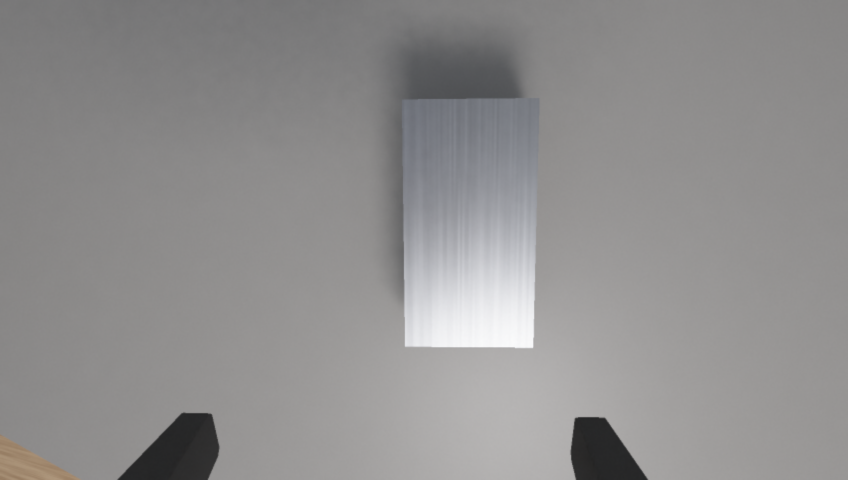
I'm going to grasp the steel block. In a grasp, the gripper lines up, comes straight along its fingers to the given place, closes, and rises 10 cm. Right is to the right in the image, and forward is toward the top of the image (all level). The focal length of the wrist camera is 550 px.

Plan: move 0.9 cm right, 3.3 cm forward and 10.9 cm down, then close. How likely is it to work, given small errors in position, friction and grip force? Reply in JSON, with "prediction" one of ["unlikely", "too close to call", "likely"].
{"prediction": "too close to call"}

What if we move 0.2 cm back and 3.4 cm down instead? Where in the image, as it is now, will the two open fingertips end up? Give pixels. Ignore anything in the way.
(270, 372) and (540, 374)

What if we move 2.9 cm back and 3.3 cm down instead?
(276, 467) and (539, 471)

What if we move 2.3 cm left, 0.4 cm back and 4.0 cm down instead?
(191, 368) and (447, 370)

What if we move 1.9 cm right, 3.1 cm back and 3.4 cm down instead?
(347, 475) and (611, 478)
